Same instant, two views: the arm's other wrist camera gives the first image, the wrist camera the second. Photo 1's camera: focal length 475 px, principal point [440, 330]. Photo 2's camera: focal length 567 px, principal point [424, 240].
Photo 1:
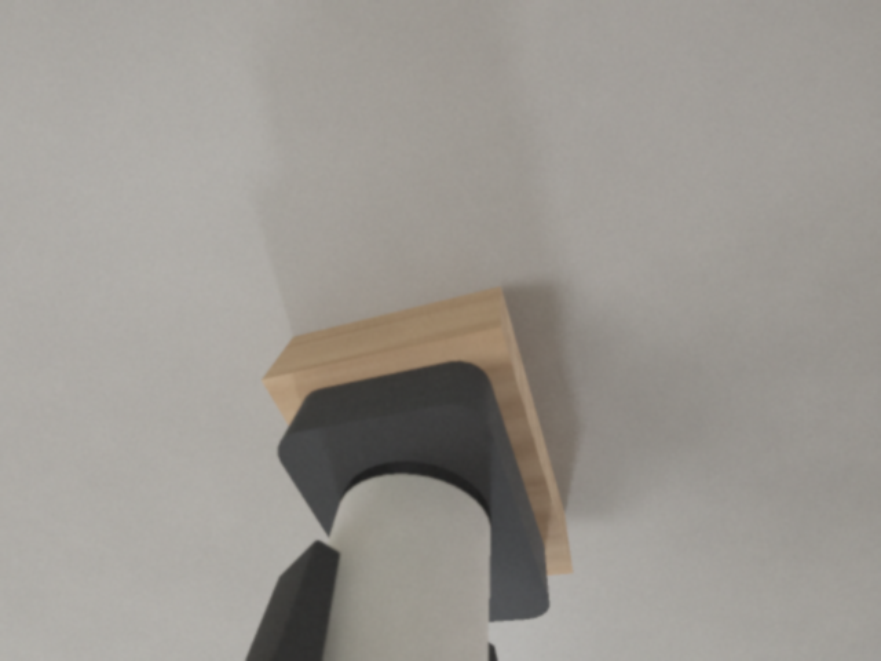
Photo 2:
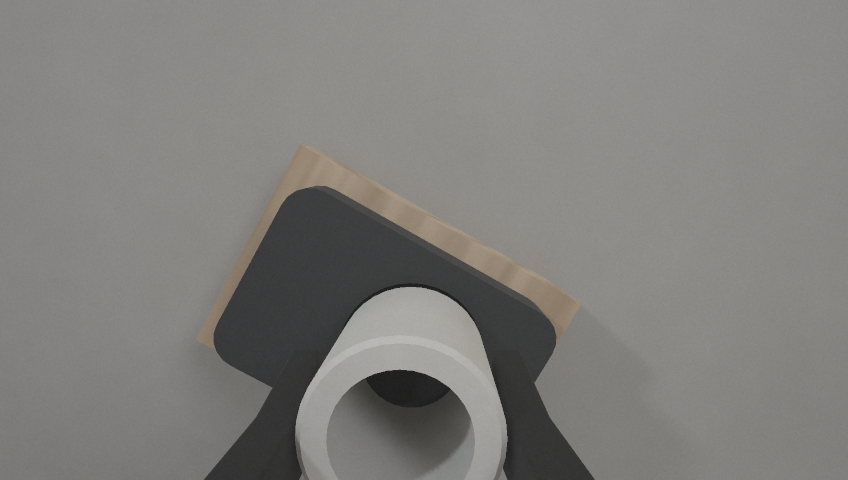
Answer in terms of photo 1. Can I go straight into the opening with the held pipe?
Not yet. Tilt the held pipe's back end 3° towards the camera, pivoting on its leading end. Then push it straight in.
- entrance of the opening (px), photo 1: [415, 516]
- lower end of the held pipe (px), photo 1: [413, 526]
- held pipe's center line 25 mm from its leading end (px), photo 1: [395, 635]
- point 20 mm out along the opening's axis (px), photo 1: [401, 594]
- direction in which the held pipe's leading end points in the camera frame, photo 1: [0.10, -0.54, 0.84]
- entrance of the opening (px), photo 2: [410, 354]
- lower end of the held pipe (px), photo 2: [411, 358]
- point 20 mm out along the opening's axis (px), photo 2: [410, 383]
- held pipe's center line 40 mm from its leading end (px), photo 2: [402, 424]
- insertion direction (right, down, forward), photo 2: [-0.02, -0.13, 0.99]
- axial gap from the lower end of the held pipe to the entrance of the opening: 3 mm
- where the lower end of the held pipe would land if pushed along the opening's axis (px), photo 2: [411, 355]
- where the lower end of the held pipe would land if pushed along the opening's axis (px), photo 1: [415, 516]
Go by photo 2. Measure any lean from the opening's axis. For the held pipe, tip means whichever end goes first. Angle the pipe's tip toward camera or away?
toward
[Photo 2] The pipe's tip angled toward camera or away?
away
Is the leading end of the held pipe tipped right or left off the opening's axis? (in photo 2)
right
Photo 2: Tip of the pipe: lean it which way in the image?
Left
